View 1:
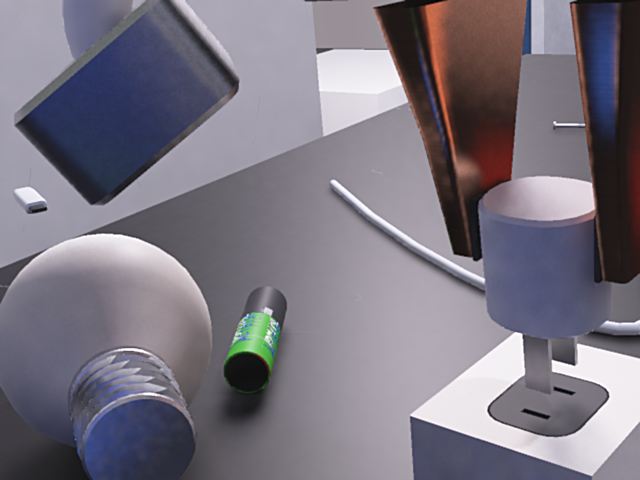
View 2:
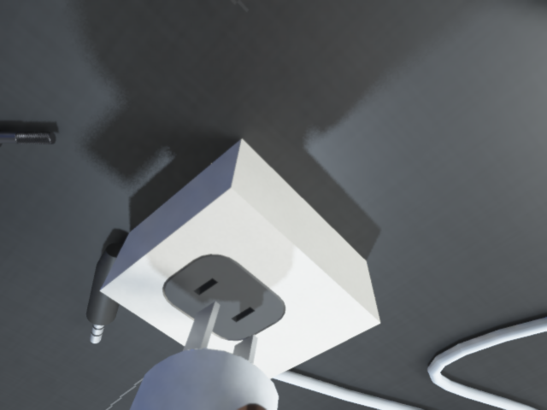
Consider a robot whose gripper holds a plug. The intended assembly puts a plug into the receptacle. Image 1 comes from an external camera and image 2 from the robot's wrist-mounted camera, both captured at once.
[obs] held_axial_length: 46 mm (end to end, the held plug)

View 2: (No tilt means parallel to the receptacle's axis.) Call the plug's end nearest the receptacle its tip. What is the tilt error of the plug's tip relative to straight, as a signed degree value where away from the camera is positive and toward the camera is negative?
+4°

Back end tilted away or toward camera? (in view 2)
toward

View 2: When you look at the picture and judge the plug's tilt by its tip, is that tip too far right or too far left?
The tip is too far right.

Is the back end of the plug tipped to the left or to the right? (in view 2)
left

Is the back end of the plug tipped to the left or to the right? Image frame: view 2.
left

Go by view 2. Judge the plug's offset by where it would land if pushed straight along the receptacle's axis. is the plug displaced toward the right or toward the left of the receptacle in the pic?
toward the right

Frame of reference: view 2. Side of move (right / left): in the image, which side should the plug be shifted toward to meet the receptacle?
Left

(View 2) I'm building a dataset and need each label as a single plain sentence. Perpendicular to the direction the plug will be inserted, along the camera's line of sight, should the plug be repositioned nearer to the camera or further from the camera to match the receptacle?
It should be repositioned nearer to the camera.

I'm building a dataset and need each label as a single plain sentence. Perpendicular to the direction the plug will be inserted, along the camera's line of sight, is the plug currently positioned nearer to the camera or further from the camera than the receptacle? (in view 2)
It is positioned further from the camera.

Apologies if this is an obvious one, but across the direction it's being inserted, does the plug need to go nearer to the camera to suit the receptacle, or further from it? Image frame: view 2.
nearer
